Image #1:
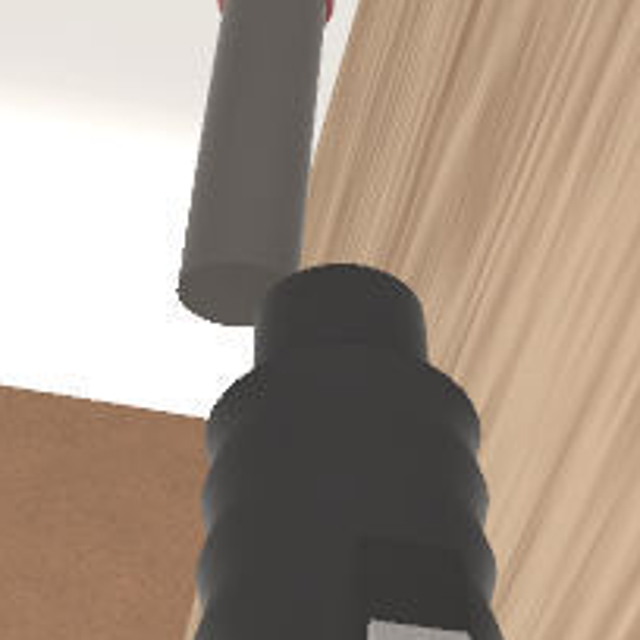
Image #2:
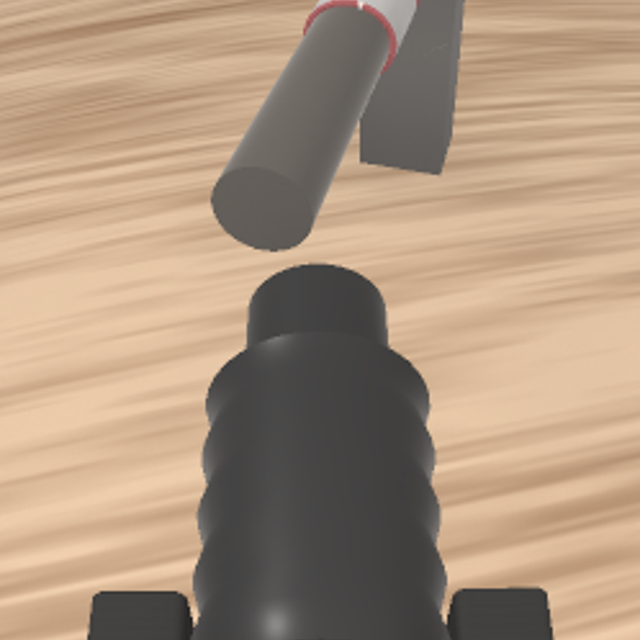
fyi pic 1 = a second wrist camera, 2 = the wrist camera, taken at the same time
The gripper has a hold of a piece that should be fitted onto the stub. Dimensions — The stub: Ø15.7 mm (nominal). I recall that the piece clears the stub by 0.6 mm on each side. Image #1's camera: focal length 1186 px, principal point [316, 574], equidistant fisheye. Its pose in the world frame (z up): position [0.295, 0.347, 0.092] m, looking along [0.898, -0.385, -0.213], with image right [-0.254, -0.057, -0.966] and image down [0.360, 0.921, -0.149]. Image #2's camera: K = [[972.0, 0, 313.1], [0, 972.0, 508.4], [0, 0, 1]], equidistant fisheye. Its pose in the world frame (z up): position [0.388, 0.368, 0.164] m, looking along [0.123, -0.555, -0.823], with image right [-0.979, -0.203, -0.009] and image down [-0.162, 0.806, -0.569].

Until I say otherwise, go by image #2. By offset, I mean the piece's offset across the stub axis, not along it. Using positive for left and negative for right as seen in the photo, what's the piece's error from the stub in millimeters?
-13.6 mm
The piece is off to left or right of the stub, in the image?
Right
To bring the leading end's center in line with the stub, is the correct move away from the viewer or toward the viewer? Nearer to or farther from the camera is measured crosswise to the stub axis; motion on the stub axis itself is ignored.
Toward
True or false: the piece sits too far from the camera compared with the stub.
True
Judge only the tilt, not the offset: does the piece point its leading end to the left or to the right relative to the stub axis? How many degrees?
Left, 15°
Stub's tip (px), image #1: [236, 296]
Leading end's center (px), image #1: [340, 325]
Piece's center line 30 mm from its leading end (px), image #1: [345, 526]
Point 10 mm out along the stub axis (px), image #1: [228, 363]
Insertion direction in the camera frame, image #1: [0.07, -0.94, 0.33]
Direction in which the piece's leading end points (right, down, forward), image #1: [0.00, -0.83, 0.56]
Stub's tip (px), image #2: [261, 210]
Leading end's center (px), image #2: [317, 313]
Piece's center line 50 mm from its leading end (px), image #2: [320, 617]
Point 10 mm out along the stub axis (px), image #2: [240, 252]
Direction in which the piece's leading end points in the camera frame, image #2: [0.00, -0.83, 0.56]
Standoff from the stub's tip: 7.9 mm
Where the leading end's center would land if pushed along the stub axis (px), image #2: [330, 279]
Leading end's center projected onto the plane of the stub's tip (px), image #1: [344, 271]
